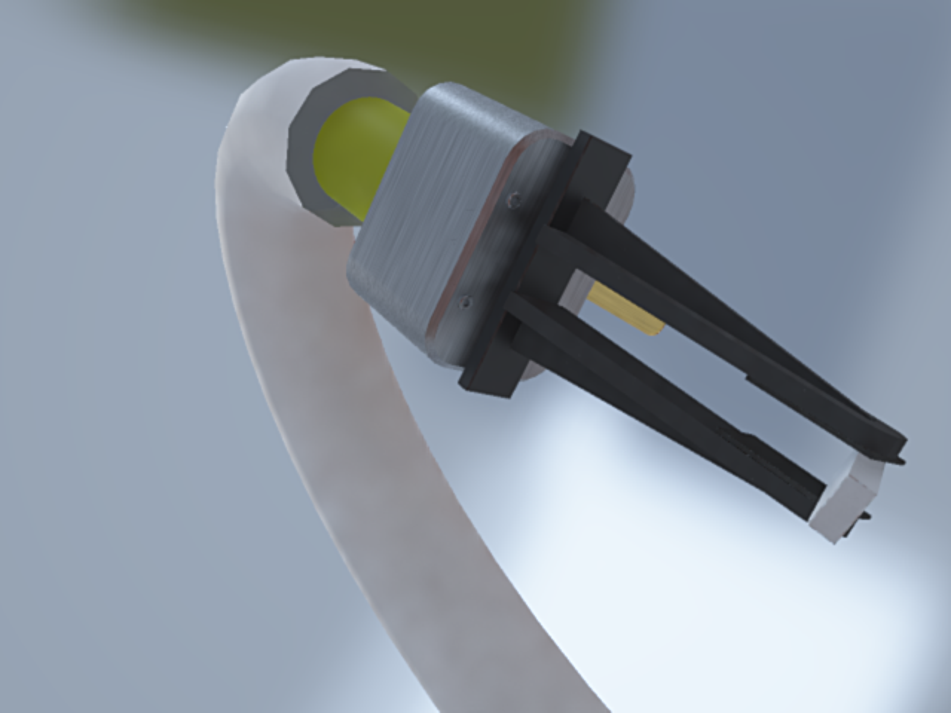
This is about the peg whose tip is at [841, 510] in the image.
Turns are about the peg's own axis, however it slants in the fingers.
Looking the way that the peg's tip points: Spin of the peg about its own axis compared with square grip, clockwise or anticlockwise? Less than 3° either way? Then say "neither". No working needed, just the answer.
anticlockwise
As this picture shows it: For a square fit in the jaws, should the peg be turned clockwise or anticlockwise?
anticlockwise
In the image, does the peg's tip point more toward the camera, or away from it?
toward
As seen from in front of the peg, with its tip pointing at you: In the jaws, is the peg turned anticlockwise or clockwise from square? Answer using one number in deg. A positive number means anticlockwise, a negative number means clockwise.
-7.5
